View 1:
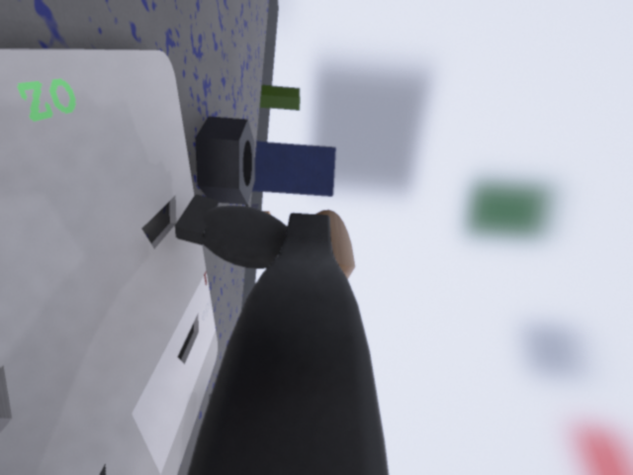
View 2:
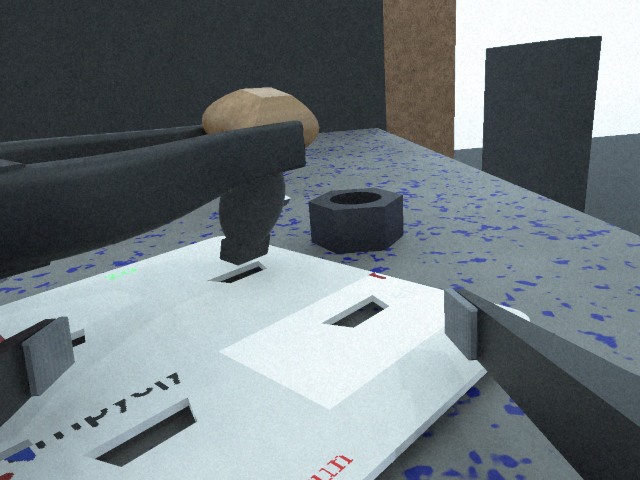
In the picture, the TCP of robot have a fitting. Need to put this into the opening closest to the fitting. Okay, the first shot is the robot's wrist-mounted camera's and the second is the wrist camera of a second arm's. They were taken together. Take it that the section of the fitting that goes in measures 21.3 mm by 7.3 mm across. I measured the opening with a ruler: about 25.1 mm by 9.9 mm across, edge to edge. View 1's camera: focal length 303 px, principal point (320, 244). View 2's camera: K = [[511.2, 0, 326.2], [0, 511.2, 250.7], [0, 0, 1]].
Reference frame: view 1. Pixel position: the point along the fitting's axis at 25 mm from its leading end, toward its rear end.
(254, 237)

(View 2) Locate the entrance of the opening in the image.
(241, 272)

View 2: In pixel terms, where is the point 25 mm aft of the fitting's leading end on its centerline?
(253, 197)

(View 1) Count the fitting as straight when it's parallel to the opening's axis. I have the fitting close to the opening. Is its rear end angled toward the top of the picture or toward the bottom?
Bottom

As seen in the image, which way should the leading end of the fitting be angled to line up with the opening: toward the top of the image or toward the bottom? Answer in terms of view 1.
bottom

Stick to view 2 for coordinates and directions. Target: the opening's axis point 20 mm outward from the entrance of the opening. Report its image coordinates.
(234, 223)

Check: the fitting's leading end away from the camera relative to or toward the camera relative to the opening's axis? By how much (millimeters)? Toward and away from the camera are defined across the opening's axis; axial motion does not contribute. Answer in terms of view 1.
3 mm away

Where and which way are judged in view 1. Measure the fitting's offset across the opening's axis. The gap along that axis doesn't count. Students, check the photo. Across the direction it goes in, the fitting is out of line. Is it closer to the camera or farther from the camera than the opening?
Farther

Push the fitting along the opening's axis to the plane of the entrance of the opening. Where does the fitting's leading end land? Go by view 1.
(167, 215)

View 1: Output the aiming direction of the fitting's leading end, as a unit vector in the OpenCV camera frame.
[-0.93, -0.28, -0.23]

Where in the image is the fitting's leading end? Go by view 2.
(246, 256)

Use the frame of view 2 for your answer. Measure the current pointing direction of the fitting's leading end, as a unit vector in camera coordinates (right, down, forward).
[-0.18, 0.86, 0.47]

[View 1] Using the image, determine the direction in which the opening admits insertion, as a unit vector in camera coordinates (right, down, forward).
[-1.00, -0.06, -0.04]

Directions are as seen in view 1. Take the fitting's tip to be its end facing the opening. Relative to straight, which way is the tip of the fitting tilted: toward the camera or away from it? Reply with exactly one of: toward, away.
toward

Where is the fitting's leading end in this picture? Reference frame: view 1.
(184, 216)

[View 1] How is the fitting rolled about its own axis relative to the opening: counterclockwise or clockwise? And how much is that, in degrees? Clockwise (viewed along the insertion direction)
5 degrees counterclockwise

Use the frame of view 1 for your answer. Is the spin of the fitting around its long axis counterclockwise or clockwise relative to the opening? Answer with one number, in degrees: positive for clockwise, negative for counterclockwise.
-5

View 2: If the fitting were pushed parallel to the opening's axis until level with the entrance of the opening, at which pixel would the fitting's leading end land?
(248, 269)

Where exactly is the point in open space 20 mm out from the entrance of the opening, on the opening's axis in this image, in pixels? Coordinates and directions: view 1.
(222, 226)

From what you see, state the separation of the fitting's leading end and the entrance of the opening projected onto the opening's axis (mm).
6

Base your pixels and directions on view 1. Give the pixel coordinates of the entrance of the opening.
(163, 222)

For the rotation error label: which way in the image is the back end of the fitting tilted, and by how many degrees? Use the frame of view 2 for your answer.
Right, 12°

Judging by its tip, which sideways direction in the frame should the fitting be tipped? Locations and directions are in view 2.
Right

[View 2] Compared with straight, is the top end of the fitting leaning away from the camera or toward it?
Toward

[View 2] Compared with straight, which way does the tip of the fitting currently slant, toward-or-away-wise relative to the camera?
Away from the camera
